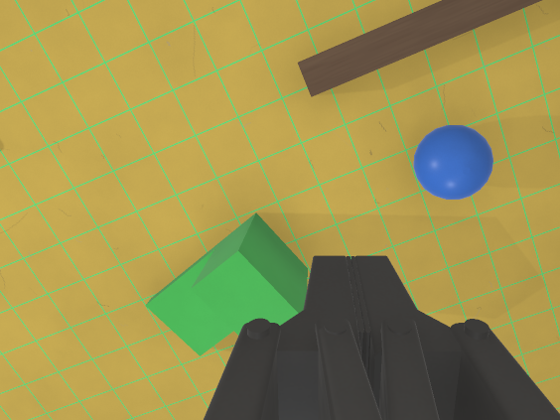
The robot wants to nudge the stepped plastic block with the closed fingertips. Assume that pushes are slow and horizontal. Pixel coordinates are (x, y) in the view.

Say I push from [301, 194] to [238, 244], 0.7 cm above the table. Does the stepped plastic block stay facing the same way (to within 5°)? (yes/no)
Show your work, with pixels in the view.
In the view, it goes mostly left.
The center of mass is at [244, 283]. Projected to the push's height, it's at [249, 270].
The push's line passes above the center of mass.
Pushing left, above the center of mass, turns it counterclockwise.
Answer: no
